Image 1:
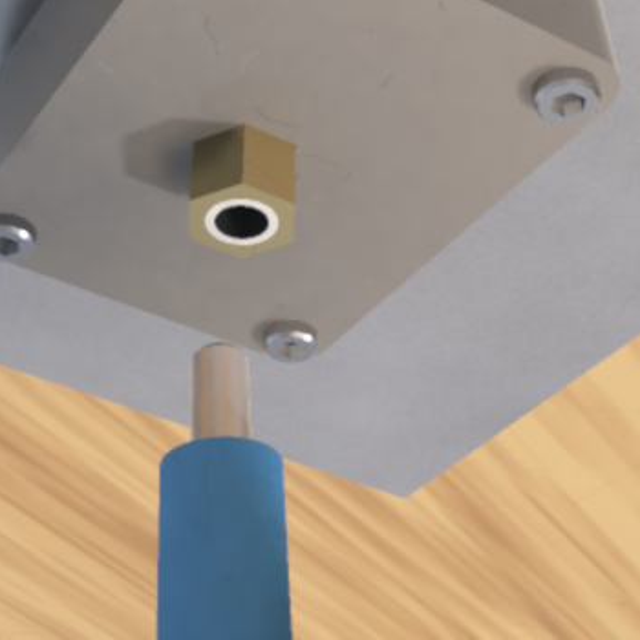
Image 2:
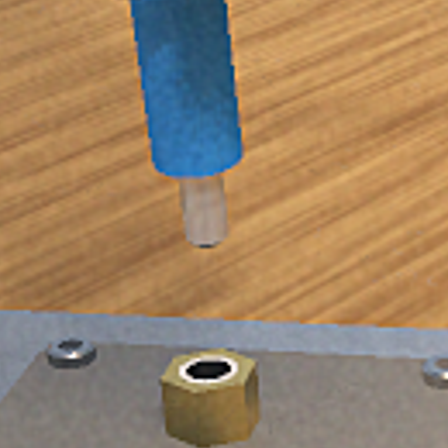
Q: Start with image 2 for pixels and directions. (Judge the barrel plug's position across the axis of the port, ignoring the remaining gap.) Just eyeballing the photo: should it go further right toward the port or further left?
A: It should go further left.

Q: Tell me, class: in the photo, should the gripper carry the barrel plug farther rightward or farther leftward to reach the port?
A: It should carry it farther leftward.

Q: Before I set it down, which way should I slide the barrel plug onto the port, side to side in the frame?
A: Left

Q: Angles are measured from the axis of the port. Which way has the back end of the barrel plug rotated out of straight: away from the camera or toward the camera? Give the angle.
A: Toward the camera, 4.2°

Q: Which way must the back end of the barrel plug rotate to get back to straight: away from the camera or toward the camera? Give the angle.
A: Away from the camera, 4.2°

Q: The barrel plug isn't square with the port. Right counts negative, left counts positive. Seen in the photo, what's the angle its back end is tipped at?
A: 1.8°

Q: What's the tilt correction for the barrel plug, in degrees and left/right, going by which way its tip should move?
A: 1.8° left

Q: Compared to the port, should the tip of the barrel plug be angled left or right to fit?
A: Left.

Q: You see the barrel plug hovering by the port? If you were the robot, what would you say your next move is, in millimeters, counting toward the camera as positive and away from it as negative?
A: +1.9 mm

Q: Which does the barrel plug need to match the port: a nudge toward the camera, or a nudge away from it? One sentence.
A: It needs a nudge toward the camera.
